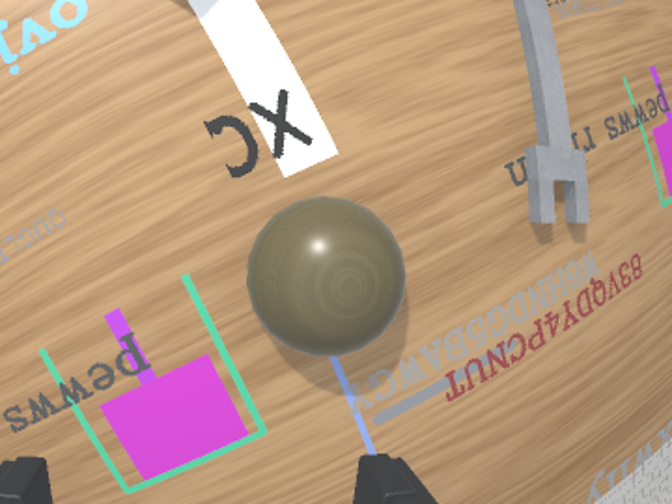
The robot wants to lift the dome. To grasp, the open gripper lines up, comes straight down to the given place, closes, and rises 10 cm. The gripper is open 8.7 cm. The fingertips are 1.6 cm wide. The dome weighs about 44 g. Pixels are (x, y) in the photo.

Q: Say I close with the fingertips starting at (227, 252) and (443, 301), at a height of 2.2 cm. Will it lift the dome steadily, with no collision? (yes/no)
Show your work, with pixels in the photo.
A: Way in: clear.
The fingers overlap it by 1.1 cm from their tips.
They meet a corner or a slope.
That's too steep for friction to hold.
Answer: no
